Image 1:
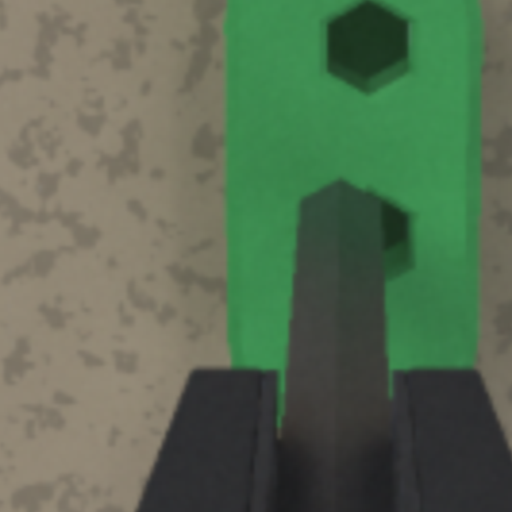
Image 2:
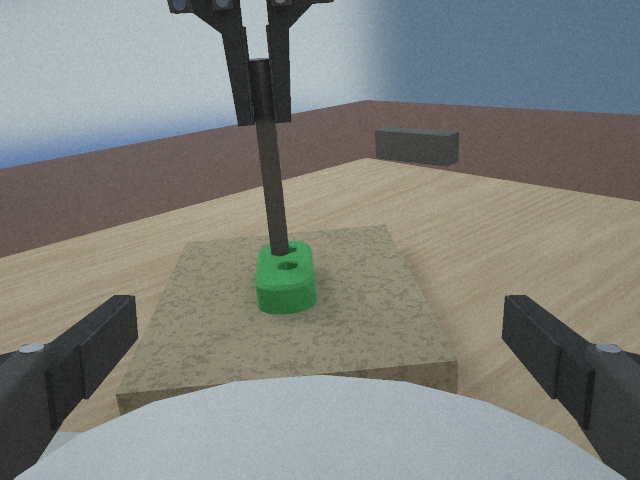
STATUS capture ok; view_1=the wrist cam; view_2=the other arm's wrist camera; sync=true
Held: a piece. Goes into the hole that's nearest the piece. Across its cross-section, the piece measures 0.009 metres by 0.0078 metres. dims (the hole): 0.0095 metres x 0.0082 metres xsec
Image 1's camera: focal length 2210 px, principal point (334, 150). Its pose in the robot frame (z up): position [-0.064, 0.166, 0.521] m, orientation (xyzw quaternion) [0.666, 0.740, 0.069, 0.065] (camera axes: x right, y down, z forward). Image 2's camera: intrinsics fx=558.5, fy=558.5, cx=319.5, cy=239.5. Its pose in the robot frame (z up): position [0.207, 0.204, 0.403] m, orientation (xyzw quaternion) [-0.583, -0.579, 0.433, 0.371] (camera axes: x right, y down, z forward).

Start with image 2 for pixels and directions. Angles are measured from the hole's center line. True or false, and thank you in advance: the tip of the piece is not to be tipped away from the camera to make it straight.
True
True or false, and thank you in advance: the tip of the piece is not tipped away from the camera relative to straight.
False
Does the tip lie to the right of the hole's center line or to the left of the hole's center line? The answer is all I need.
Left
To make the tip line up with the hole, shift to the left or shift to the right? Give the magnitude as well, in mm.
3 mm right
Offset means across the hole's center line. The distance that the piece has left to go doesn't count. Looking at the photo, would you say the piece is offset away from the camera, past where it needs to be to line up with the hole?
Yes
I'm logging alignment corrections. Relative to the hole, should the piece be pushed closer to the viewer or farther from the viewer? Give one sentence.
It should be pushed closer to the viewer.
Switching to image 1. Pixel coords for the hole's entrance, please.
(368, 239)
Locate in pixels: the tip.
(340, 221)
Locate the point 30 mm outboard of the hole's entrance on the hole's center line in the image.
(371, 320)
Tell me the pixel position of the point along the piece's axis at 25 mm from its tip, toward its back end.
(338, 306)
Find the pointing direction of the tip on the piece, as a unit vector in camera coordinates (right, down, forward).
[0.01, -0.26, 0.97]
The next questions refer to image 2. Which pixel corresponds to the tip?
(280, 252)
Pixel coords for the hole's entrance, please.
(287, 265)
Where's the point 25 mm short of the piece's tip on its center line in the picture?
(274, 199)
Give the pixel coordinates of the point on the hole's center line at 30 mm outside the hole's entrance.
(281, 199)
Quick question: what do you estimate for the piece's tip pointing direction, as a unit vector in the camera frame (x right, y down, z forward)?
[0.07, 0.91, 0.42]
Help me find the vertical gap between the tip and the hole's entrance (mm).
5
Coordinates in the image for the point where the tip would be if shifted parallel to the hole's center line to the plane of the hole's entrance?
(281, 263)
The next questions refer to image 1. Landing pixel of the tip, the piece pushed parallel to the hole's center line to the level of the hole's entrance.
(340, 209)
